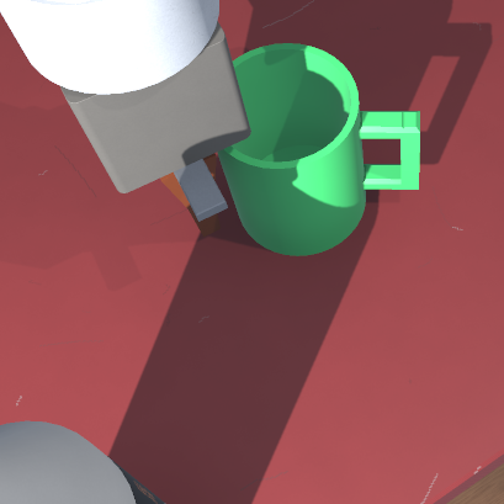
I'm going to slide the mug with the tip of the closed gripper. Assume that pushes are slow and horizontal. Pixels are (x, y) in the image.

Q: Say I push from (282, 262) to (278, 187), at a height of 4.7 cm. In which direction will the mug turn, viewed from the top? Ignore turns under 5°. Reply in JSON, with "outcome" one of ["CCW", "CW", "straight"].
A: {"outcome": "CW"}
